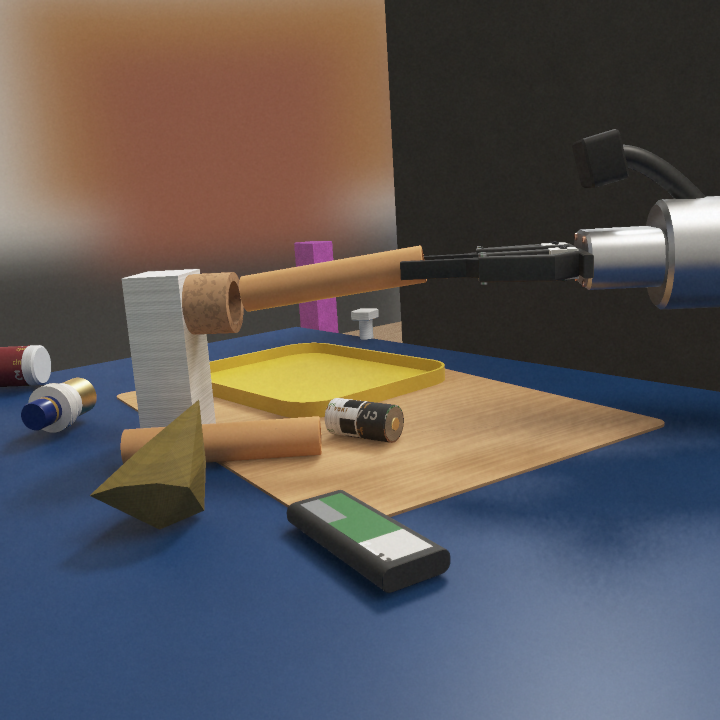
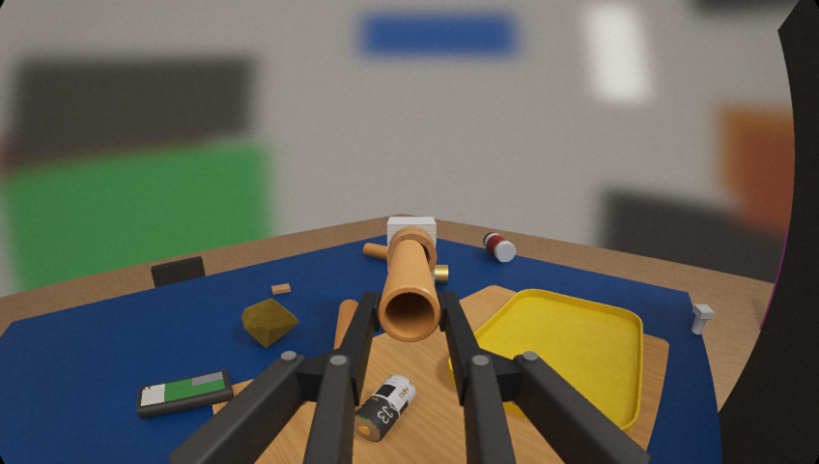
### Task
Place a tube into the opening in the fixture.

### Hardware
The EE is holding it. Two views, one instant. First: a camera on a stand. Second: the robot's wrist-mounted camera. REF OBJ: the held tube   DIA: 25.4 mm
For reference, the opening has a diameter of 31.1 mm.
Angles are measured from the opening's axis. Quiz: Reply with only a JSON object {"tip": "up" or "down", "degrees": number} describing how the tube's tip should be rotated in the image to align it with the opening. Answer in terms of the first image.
{"tip": "up", "degrees": 7}
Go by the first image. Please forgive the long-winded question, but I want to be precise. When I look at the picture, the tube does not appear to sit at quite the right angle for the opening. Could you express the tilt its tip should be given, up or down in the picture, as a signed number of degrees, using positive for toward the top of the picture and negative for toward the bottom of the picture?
+7°
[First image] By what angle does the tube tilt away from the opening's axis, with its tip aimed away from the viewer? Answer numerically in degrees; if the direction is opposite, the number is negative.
1
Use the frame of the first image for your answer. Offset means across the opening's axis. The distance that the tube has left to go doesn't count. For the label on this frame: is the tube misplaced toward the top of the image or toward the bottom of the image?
Top
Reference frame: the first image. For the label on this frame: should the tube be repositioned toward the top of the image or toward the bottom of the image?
Bottom
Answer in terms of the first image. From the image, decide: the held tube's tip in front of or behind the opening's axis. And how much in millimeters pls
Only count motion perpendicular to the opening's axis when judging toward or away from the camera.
In front, 2.9 mm
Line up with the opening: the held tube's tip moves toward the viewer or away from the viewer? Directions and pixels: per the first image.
Away
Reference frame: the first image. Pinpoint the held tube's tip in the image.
(245, 294)
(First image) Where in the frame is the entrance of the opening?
(234, 302)
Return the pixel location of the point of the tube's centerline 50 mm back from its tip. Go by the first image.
(313, 282)
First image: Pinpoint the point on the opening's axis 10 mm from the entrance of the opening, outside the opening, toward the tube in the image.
(248, 301)
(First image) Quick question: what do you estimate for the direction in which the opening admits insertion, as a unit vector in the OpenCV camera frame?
[-0.99, 0.04, 0.13]
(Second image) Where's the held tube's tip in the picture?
(409, 254)
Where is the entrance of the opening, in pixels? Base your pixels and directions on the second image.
(411, 258)
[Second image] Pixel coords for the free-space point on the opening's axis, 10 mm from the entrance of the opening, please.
(411, 262)
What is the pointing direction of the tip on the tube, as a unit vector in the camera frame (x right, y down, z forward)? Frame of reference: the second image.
[0.00, -0.11, 0.99]
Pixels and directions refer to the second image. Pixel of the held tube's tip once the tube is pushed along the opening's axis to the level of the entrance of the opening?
(409, 251)
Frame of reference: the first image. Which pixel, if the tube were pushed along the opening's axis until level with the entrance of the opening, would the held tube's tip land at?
(233, 294)
